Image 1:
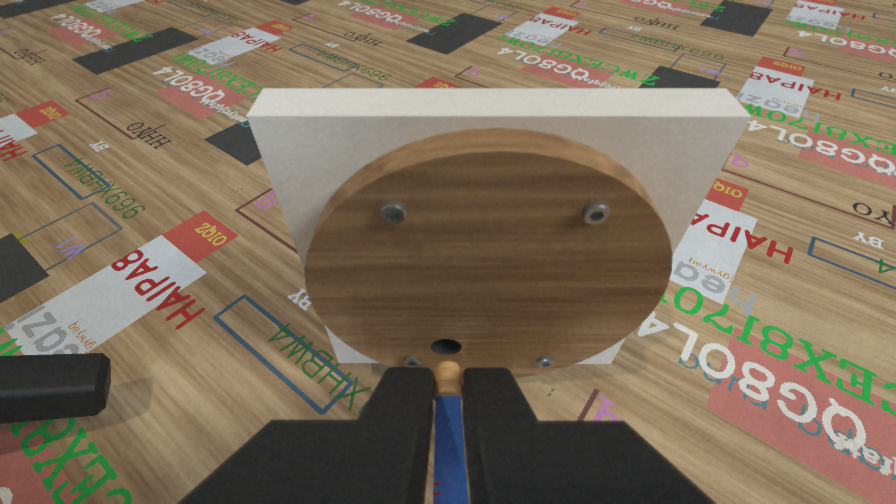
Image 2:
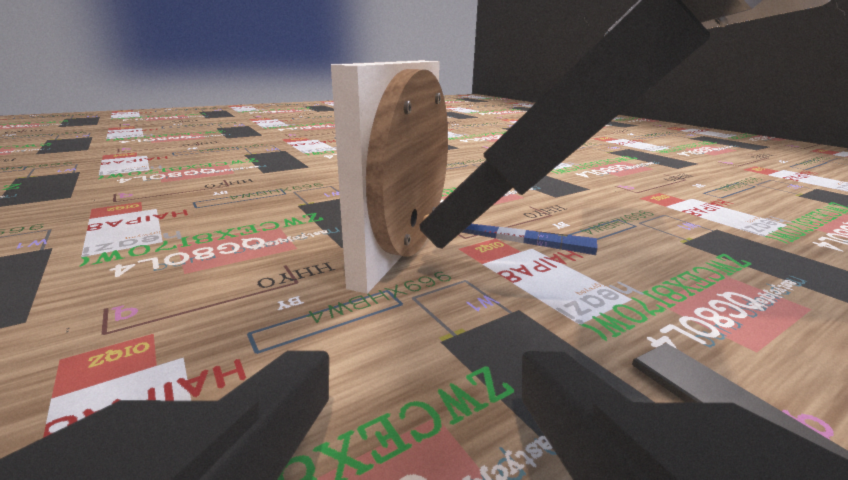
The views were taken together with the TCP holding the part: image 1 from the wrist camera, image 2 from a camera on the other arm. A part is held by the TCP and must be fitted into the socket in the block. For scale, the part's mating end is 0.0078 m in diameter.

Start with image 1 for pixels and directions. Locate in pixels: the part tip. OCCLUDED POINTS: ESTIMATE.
(447, 366)

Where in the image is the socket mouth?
(446, 347)

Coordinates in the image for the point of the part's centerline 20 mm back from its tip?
(449, 441)

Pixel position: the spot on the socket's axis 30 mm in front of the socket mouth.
(445, 460)

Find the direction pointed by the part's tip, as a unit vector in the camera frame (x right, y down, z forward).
[-0.02, -0.73, 0.68]

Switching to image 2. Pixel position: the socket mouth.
(413, 217)

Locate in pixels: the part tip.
(424, 222)

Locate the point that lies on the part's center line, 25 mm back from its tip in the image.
(476, 229)

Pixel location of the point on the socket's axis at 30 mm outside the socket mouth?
(475, 227)

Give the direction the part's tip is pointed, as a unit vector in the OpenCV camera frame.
[-0.95, -0.15, 0.28]

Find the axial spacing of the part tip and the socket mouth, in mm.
5.2

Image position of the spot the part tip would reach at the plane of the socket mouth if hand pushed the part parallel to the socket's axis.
(414, 220)

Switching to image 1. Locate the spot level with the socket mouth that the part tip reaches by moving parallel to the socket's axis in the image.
(447, 349)

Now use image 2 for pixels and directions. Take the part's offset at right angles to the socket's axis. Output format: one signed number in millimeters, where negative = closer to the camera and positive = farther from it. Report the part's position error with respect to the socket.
0.9

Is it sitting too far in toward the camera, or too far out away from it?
Too far out away from it

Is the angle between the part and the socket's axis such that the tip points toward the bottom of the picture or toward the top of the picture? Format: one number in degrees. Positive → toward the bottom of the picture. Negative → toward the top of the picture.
1

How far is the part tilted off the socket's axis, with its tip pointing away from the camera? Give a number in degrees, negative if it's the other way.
-1
